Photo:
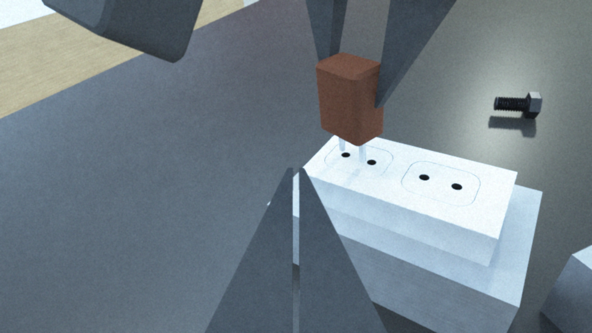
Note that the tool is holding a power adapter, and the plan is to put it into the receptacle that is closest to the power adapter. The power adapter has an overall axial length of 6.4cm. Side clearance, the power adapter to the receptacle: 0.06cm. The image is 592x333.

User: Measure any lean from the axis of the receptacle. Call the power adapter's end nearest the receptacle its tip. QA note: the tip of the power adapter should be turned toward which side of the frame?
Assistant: Left
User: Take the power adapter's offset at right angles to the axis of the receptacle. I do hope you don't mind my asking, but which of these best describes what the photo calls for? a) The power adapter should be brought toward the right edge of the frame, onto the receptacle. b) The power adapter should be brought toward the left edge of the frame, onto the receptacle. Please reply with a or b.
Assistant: a
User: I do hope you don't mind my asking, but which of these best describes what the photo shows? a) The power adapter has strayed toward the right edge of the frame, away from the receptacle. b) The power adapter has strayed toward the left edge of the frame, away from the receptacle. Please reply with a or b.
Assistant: b
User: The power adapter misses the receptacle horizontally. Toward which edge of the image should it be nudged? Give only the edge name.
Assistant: right
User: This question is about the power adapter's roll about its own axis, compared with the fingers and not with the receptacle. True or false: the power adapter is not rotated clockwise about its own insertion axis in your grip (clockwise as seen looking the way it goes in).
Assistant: False
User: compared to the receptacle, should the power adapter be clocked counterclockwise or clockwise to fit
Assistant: counterclockwise
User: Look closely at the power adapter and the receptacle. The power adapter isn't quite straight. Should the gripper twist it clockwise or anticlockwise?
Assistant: anticlockwise
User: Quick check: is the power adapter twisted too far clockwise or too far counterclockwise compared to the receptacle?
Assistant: clockwise
